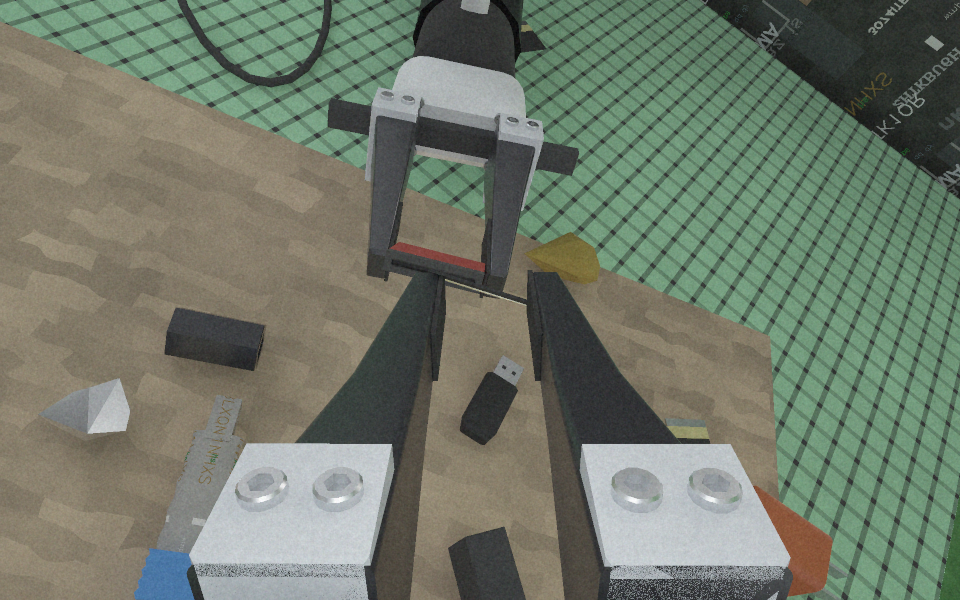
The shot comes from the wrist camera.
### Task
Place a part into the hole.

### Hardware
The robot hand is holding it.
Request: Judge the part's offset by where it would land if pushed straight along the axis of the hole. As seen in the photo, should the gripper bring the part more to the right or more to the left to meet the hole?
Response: It should bring it more to the left.
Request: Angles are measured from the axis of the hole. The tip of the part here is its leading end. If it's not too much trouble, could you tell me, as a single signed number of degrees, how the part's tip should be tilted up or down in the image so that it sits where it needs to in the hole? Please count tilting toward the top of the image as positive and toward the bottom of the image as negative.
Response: +13°
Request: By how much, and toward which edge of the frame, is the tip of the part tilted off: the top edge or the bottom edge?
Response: 13° toward the bottom edge
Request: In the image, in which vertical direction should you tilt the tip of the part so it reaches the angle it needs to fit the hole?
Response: Up
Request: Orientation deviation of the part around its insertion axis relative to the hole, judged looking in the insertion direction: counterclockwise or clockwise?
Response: clockwise
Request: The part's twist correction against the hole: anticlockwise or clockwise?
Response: The twist correction is anticlockwise.
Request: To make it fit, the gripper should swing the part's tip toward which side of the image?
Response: Left
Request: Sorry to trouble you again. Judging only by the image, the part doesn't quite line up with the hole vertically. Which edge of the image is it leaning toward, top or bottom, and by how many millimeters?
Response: Bottom, 3.8 mm
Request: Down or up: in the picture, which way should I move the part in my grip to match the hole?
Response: up
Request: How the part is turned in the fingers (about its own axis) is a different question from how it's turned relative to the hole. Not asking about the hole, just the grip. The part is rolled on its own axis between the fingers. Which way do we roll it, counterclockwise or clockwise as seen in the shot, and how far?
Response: Counterclockwise, 18°
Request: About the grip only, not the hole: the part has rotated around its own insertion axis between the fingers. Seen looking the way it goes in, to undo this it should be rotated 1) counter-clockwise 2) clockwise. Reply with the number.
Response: 1
